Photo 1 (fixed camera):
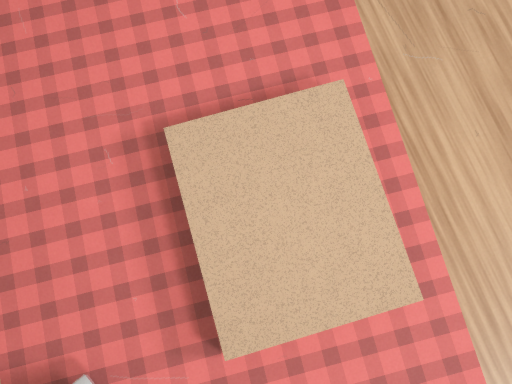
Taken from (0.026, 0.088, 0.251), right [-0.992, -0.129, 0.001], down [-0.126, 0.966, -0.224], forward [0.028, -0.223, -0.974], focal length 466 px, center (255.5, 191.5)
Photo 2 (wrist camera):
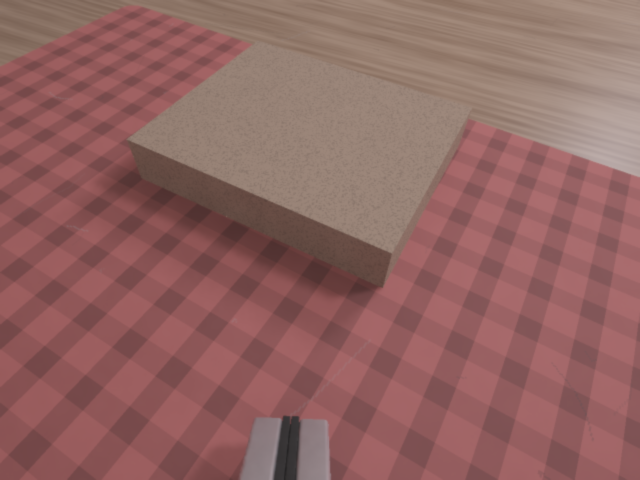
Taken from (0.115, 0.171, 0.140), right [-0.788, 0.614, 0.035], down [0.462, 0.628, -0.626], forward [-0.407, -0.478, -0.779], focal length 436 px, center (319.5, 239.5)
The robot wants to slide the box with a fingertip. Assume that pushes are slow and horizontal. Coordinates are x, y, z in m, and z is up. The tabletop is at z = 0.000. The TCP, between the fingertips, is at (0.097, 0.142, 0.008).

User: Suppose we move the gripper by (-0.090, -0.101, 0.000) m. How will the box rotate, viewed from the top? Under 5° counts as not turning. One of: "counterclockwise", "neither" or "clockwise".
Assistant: counterclockwise
